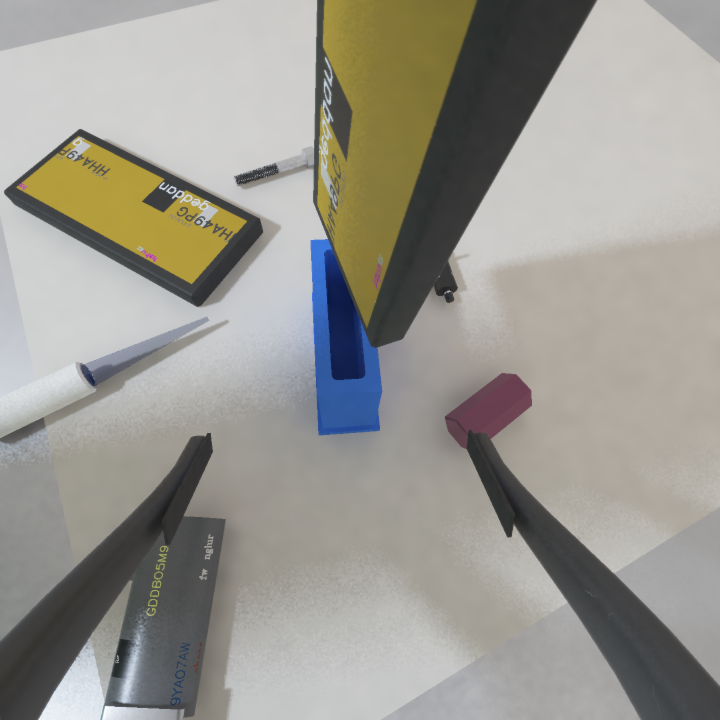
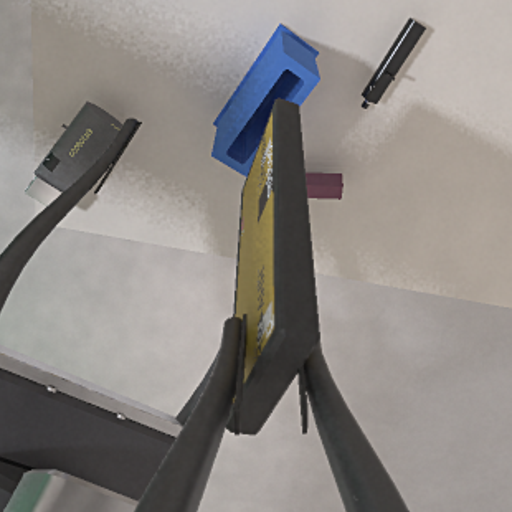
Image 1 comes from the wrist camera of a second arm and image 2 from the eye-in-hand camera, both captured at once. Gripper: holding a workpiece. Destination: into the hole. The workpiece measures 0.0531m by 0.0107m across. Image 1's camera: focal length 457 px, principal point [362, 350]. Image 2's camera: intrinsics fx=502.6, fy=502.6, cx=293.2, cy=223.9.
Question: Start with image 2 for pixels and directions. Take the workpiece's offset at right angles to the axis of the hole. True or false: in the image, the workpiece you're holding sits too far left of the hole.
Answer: False
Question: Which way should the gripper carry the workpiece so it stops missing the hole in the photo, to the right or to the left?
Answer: It should carry it to the left.
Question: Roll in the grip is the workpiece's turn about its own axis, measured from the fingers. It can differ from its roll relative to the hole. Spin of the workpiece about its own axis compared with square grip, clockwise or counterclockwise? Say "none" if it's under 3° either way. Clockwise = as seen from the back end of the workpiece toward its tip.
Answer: Clockwise
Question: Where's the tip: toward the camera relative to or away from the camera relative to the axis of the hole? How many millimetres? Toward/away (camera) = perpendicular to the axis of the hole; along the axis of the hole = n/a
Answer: Away, 3 mm
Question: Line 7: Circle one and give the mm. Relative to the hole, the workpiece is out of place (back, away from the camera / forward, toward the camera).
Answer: Back, away from the camera, 3 mm
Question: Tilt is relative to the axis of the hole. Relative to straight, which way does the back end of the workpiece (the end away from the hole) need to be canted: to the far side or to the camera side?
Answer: Camera side
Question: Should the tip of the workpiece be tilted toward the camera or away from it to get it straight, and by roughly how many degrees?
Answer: Away from the camera, 7°
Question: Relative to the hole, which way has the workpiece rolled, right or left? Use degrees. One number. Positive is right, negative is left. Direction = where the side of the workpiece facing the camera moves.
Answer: -16
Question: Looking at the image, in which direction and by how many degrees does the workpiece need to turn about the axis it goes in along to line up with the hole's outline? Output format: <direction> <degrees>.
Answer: clockwise 16
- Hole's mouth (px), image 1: [343, 309]
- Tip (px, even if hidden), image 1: [356, 267]
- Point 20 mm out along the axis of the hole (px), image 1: [343, 279]
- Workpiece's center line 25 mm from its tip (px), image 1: [366, 219]
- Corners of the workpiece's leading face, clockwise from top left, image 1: [317, 203], [340, 198], [398, 336], [374, 345]
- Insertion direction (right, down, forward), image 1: [-0.03, 0.42, 0.91]
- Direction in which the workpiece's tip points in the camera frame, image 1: [-0.11, 0.32, 0.94]
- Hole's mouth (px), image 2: [263, 119]
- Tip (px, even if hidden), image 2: [268, 150]
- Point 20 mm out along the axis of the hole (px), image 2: [263, 136]
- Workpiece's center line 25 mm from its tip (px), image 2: [268, 183]
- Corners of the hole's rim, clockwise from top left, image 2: [286, 67], [305, 81], [243, 165], [224, 153]
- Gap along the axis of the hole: 28 mm
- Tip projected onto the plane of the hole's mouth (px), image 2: [268, 125]
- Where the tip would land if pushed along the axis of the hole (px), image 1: [354, 312]
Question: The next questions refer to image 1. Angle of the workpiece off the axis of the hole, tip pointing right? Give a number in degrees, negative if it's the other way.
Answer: -5
